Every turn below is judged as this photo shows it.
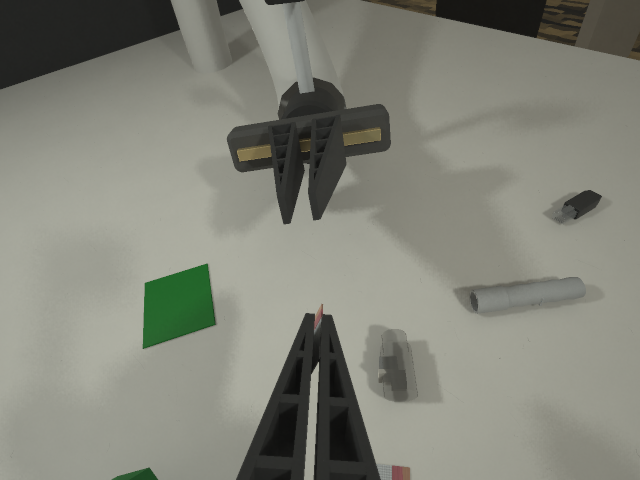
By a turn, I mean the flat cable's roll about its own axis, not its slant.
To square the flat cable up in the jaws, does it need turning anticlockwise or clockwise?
Anticlockwise
